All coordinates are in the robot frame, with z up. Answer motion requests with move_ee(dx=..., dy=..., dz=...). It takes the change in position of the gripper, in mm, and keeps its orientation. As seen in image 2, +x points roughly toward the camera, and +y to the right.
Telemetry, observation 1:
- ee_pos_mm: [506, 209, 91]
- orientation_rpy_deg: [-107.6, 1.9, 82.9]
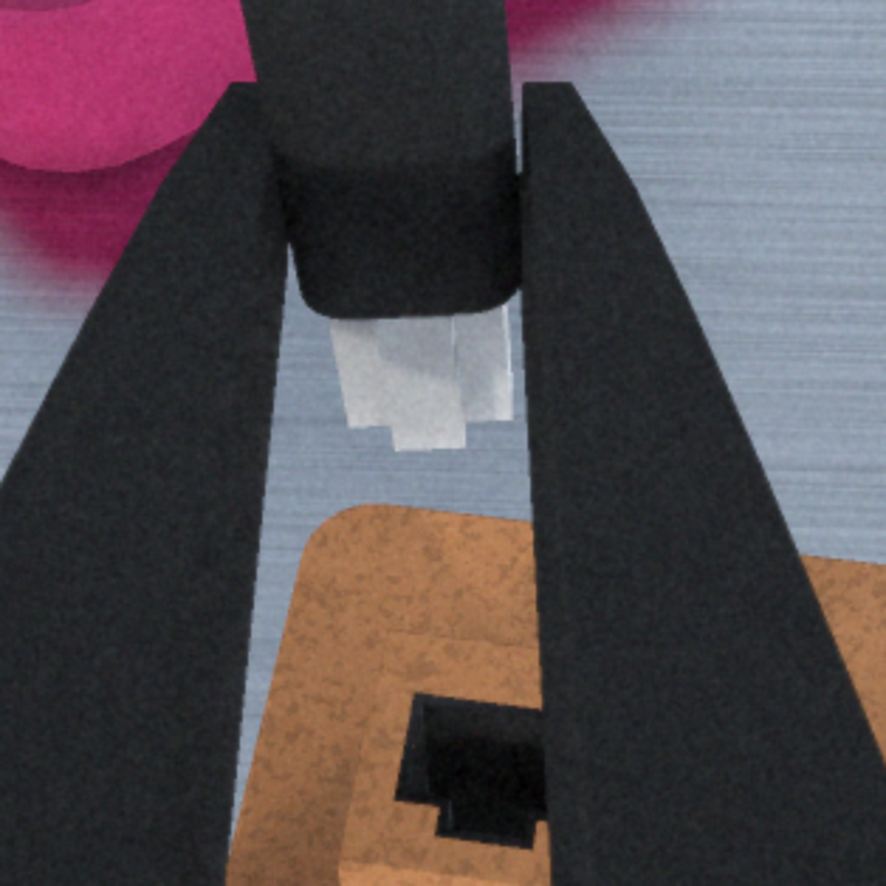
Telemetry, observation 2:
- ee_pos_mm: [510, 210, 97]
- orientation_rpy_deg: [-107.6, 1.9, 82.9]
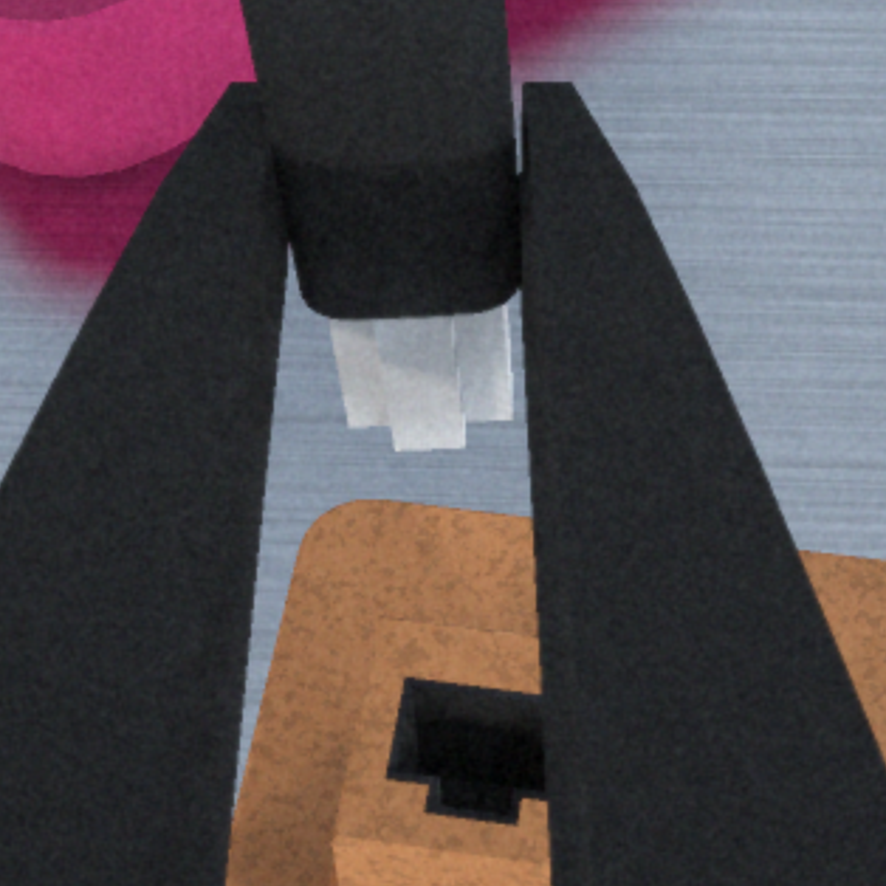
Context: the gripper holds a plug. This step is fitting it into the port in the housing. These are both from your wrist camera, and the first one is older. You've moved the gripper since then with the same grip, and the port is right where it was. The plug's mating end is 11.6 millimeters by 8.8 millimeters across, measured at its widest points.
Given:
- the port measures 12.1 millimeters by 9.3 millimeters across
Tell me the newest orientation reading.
[-107.6, 1.9, 82.9]
